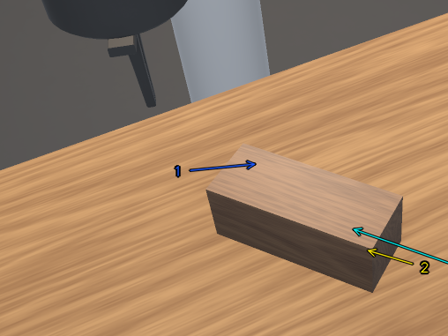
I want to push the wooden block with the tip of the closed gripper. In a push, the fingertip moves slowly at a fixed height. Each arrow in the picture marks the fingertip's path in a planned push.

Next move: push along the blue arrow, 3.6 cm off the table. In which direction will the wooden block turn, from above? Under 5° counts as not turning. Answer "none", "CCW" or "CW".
CW
